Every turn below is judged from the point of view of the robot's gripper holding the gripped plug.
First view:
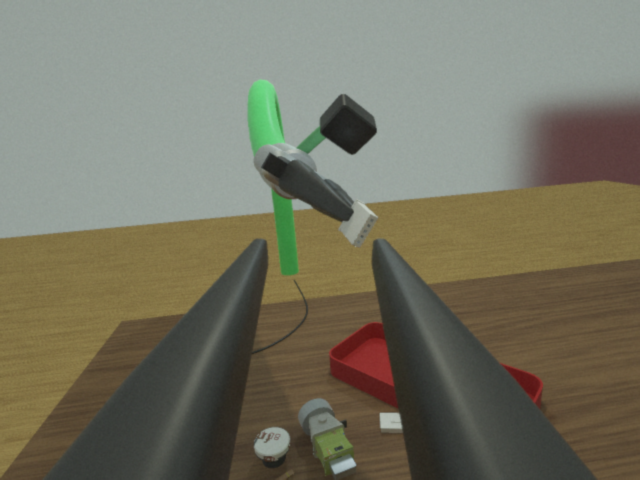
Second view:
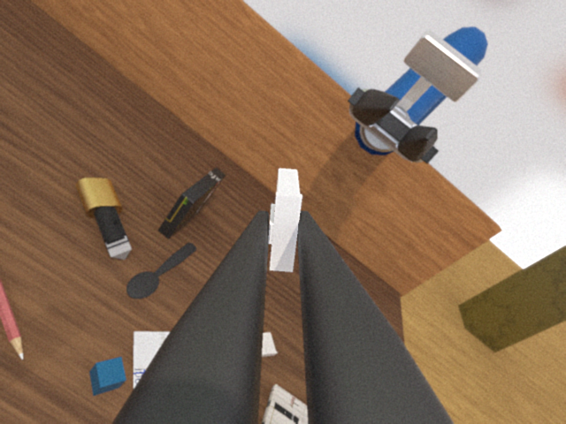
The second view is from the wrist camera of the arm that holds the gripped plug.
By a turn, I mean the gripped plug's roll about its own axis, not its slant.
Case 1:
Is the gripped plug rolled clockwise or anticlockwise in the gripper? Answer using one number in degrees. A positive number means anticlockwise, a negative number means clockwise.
-5
